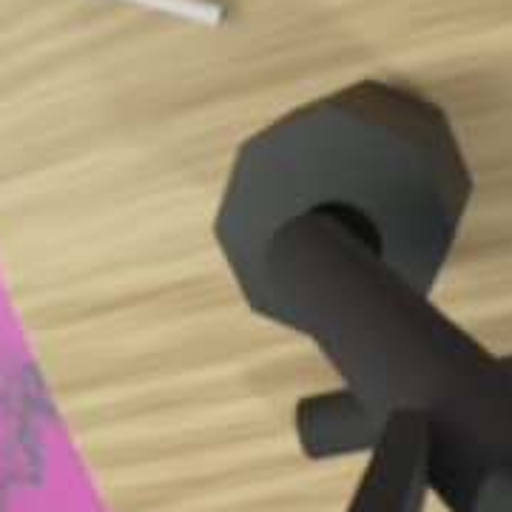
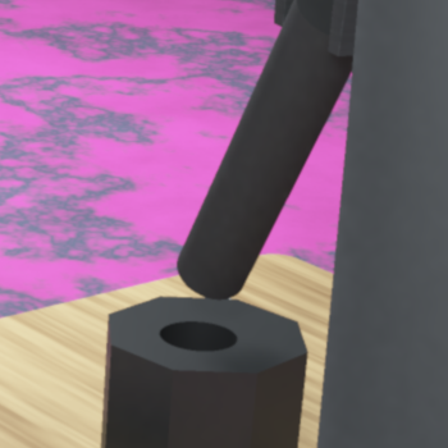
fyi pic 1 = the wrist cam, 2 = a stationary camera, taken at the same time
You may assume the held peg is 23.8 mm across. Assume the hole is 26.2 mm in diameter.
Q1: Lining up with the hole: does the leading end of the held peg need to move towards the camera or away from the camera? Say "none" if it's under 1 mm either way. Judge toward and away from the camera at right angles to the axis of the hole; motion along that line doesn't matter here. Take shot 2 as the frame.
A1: Towards
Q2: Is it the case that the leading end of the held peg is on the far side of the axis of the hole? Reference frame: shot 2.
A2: Yes
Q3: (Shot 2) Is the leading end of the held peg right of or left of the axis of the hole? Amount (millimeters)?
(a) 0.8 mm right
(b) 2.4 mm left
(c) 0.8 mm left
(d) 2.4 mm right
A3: d
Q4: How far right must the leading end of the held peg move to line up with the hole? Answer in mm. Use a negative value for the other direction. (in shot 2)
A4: -2.4
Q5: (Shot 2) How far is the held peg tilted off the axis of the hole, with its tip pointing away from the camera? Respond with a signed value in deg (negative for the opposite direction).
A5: +28.2
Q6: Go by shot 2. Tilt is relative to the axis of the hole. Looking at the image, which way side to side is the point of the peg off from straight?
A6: Left
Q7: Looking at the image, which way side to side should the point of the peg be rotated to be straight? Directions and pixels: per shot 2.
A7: Right
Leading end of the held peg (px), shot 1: (308, 258)
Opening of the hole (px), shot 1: (336, 246)
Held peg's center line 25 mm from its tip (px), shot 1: (339, 291)
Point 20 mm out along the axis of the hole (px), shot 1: (319, 270)
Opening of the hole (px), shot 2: (198, 336)
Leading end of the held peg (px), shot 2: (211, 271)
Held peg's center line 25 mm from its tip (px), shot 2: (234, 222)
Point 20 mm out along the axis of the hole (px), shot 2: (203, 279)
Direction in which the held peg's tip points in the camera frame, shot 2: [-0.31, 0.56, 0.77]
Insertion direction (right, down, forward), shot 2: [-0.08, 0.91, 0.41]
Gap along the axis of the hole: 21.8 mm
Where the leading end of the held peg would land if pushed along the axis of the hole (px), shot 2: (206, 332)
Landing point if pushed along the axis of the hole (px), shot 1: (328, 232)
